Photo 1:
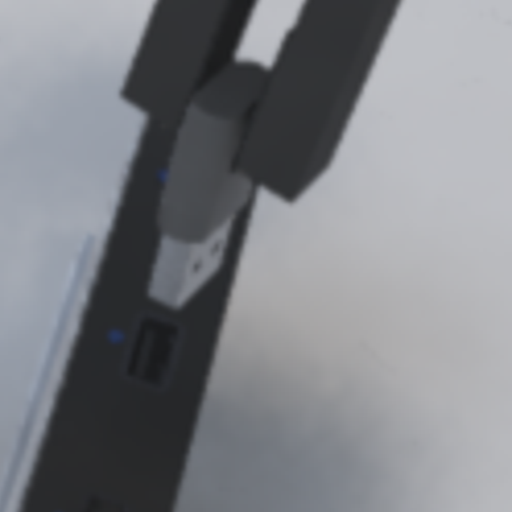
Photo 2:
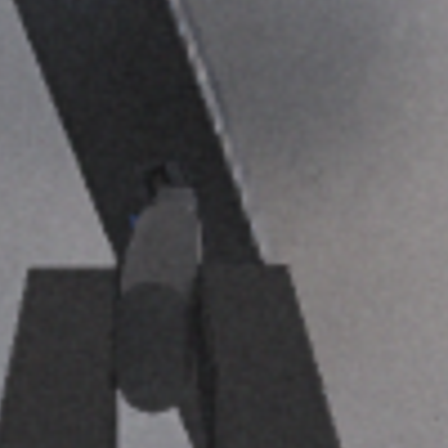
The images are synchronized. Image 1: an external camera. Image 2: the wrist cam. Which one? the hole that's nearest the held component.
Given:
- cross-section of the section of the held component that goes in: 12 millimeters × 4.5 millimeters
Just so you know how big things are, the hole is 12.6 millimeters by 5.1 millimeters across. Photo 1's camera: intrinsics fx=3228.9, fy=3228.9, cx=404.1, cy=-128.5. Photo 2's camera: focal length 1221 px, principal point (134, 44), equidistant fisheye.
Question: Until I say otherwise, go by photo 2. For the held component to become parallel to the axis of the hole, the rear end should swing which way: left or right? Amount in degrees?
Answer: 6° right
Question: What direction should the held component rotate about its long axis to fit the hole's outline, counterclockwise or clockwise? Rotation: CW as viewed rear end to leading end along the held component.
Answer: counterclockwise
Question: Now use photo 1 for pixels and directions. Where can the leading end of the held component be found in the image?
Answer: (183, 281)
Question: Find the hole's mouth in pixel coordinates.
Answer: (152, 351)
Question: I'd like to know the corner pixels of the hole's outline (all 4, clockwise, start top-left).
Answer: (143, 315), (178, 327), (161, 387), (125, 375)
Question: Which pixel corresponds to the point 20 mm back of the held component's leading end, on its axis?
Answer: (214, 164)
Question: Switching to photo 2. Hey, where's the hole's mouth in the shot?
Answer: (174, 207)
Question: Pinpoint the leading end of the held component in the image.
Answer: (176, 231)
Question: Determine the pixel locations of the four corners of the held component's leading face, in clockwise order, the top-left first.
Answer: (158, 185), (195, 187), (193, 276), (158, 275)
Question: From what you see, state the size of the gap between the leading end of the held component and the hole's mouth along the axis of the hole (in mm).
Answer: 12.2
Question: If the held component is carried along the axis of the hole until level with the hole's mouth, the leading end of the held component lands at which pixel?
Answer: (173, 198)
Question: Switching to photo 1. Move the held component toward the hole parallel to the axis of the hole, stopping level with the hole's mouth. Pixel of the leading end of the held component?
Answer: (157, 345)
